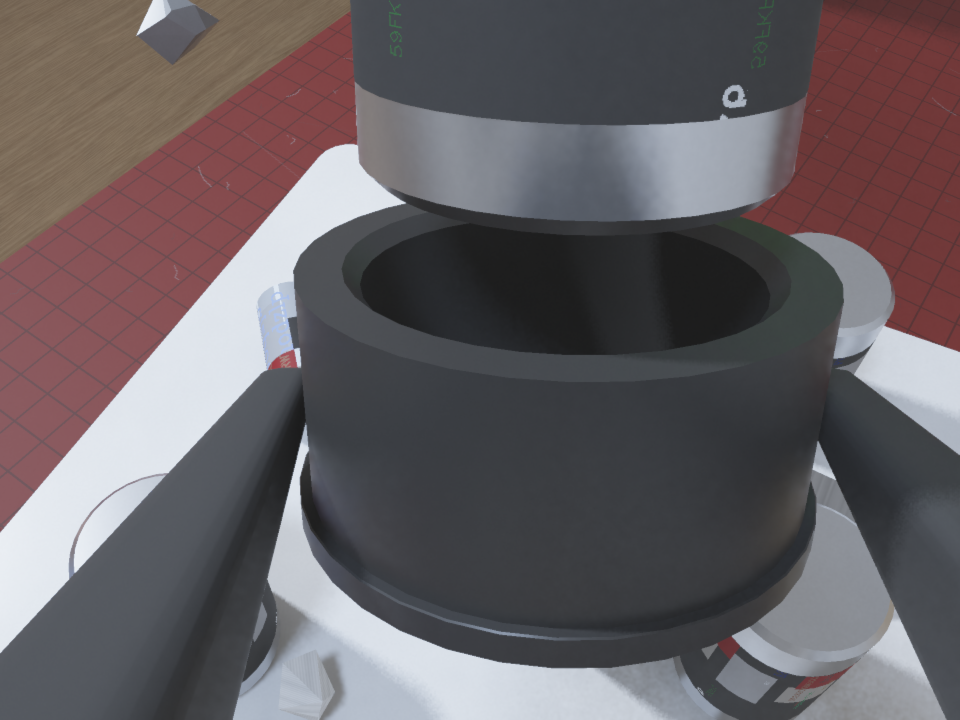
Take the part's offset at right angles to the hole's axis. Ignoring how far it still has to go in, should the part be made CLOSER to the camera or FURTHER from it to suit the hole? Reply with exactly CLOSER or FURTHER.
FURTHER
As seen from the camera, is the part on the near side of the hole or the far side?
near
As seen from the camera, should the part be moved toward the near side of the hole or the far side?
far
